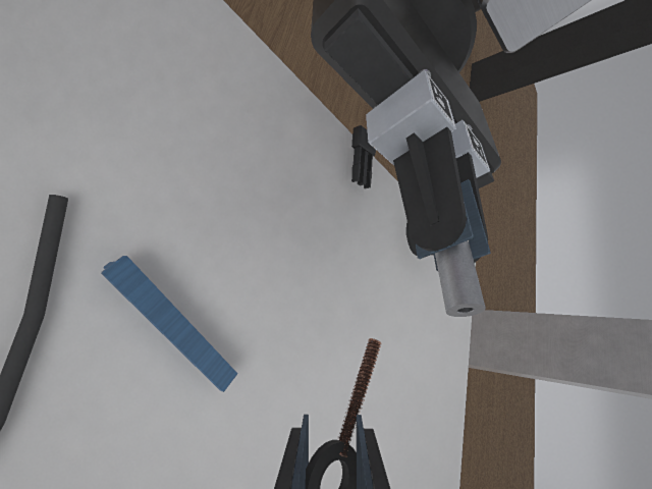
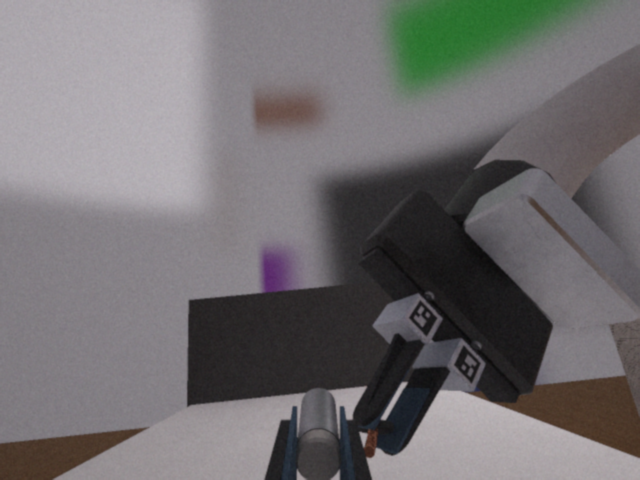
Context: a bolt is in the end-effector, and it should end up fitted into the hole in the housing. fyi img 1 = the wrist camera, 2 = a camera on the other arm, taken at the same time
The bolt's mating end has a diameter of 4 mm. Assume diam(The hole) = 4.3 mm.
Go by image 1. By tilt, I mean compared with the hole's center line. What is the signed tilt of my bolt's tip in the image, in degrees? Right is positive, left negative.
21°
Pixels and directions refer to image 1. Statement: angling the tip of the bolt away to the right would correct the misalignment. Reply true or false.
false
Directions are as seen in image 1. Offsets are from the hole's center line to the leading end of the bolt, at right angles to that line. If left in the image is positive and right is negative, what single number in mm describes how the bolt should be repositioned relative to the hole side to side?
-25.8 mm
